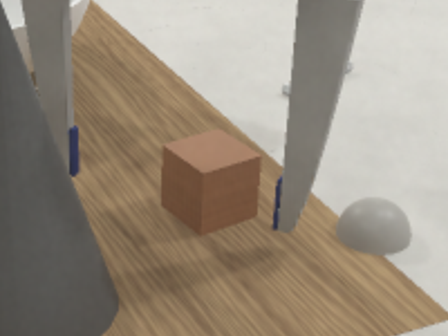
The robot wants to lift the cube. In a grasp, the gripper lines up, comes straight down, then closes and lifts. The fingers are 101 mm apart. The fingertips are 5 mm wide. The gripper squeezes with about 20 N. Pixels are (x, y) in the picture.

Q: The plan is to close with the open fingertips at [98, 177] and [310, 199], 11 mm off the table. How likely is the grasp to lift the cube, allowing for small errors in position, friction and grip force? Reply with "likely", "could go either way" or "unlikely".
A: could go either way
